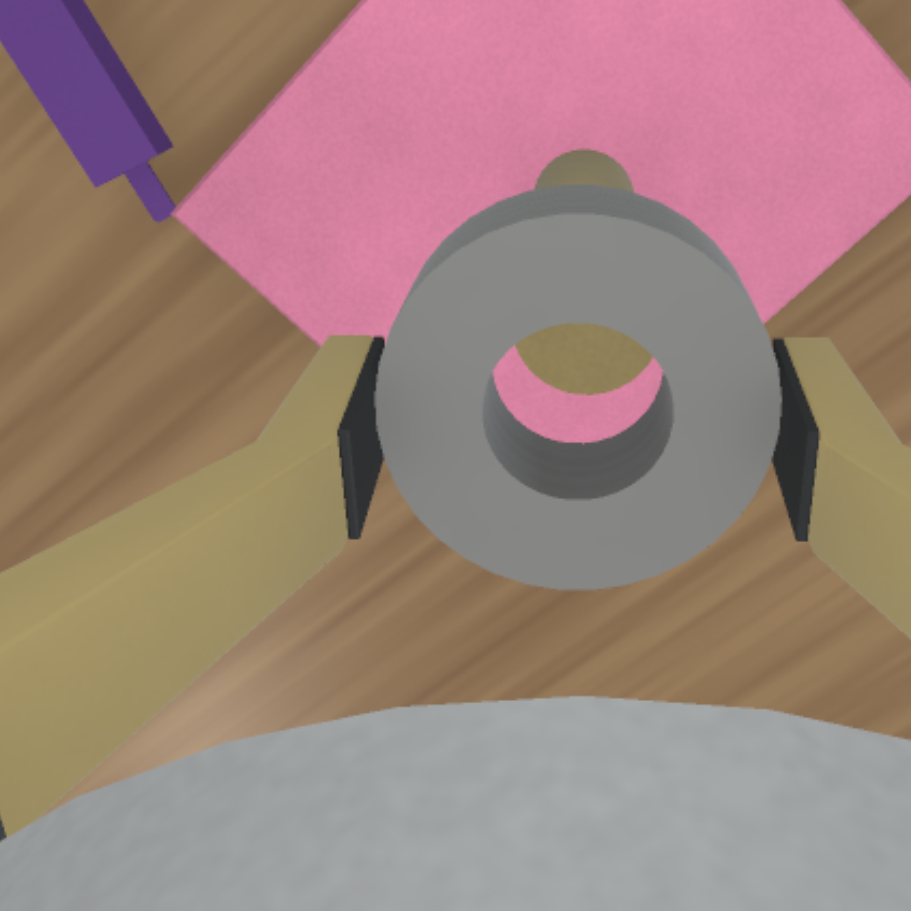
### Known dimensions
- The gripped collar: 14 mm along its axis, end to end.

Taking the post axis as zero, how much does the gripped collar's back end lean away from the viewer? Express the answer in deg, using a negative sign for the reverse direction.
0
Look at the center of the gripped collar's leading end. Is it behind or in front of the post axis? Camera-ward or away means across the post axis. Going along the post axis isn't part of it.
Behind
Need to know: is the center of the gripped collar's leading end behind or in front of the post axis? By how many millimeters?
3.3 mm behind
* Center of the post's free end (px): (586, 324)
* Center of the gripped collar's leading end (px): (577, 364)
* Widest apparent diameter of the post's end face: 151 px
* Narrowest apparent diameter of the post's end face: 143 px
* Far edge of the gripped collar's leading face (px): (580, 525)
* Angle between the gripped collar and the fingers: 6 degrees
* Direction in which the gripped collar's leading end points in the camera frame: [0.01, -0.37, 0.93]
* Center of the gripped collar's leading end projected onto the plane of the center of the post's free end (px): (577, 353)
